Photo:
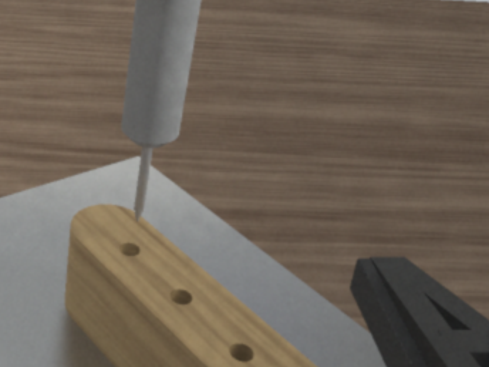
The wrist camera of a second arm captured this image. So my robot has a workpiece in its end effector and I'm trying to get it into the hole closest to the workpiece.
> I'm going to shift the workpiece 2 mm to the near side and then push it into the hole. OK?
Yes. It's already straight, so go ahead.

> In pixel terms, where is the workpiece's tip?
(137, 221)

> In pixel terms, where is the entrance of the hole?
(129, 249)

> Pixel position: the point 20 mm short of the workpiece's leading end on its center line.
(149, 130)

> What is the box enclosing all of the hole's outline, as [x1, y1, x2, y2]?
[119, 242, 140, 256]

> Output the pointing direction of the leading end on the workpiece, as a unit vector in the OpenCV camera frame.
[-0.07, 0.84, 0.54]

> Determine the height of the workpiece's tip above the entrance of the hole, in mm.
5 mm

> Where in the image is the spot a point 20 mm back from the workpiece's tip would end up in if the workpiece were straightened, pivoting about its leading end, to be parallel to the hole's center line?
(149, 130)

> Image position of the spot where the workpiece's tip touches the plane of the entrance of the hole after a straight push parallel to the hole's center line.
(134, 242)
